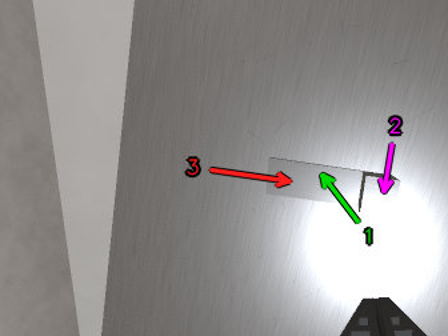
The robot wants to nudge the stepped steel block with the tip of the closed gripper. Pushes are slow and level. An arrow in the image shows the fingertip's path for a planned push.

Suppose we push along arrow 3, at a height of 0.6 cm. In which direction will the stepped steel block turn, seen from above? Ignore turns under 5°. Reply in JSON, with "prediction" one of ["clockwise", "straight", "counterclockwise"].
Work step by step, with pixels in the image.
The push goes from (211, 170) to (288, 181).
In the image, it goes mostly right.
The center of mass is at (352, 189).
The push's line passes through the center of mass.
Pushing right, through the center of mass, slides it with almost no turn.
Answer: {"prediction": "straight"}
